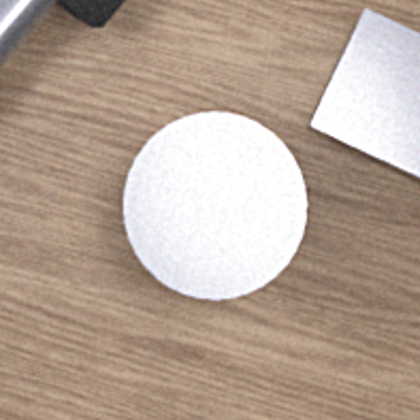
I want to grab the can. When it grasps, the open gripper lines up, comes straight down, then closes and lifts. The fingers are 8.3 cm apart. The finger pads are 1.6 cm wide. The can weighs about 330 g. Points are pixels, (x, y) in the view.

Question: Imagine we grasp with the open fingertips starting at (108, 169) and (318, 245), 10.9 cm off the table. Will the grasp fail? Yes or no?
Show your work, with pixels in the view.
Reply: Way in: clear.
The fingers overlap it by 1.3 cm from their tips.
Width at the pads: 6.5 cm
Once gripped, the pads press on it head-on.
Weight: about 330 g
Center of mass: (212, 205), 0.1 cm horizontally from the middle of where it's gripped
The pads can hold that.
Answer: No
